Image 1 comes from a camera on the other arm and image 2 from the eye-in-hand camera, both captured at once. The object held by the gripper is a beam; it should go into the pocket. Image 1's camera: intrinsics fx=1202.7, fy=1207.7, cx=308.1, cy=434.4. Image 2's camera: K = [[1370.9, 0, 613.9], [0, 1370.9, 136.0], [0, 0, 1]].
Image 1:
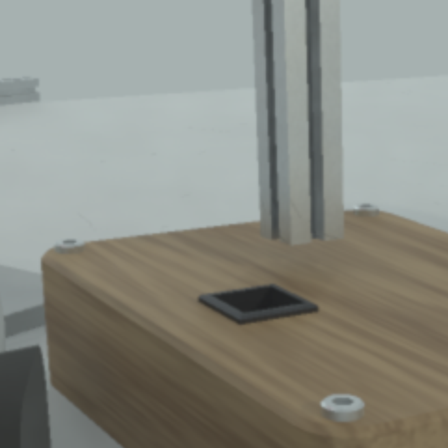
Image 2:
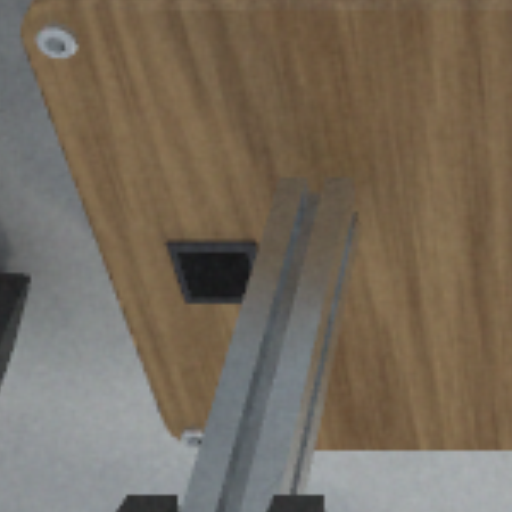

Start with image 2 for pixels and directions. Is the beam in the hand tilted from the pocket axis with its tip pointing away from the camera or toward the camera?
Away
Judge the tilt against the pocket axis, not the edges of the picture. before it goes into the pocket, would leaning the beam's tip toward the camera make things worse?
no
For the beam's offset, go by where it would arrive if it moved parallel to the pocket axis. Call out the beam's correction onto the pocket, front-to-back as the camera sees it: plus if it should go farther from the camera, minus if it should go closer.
+23.2 mm
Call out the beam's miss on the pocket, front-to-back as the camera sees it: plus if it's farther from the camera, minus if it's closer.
-23.2 mm
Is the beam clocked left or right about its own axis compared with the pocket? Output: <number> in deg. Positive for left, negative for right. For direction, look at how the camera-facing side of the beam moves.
0
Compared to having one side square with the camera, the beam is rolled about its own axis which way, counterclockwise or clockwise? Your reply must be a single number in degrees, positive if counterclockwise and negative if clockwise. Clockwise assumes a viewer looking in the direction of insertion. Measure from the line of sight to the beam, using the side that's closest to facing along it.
18
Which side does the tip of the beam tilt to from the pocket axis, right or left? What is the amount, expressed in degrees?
Right, 1°
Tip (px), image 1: (302, 237)
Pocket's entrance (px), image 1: (258, 299)
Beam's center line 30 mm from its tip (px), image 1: (296, 46)
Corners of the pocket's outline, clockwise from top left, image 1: (210, 295), (271, 285), (306, 303), (243, 313)
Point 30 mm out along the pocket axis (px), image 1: (257, 86)
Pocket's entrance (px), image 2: (218, 276)
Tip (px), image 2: (320, 205)
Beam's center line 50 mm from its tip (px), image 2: (245, 501)
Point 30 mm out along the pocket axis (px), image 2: (170, 444)
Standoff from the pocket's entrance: 3.1 mm
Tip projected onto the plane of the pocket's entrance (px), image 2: (324, 189)
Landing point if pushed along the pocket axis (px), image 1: (301, 256)
